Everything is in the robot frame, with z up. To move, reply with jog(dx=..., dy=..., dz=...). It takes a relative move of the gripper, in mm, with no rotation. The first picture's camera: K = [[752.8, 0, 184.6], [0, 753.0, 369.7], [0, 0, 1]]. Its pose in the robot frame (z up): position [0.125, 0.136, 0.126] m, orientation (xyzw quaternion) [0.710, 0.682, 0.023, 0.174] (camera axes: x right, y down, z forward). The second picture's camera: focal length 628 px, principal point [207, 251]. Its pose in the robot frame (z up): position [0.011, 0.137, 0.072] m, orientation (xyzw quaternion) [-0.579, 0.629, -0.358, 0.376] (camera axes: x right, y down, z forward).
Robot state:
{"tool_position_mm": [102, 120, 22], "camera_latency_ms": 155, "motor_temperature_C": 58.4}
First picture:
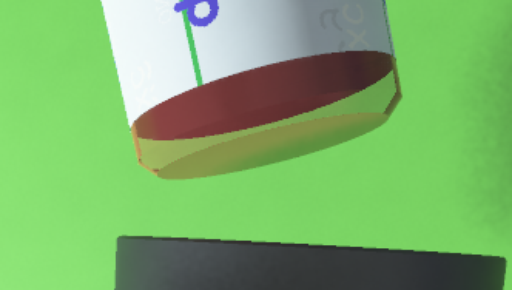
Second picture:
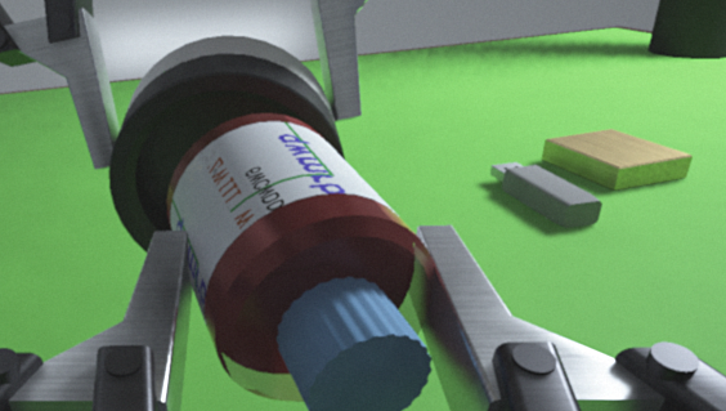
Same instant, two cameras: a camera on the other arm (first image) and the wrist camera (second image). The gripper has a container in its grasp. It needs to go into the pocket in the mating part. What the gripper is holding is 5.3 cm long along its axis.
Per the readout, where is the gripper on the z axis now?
22

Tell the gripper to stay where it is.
jog(dx=0, dy=0, dz=0)
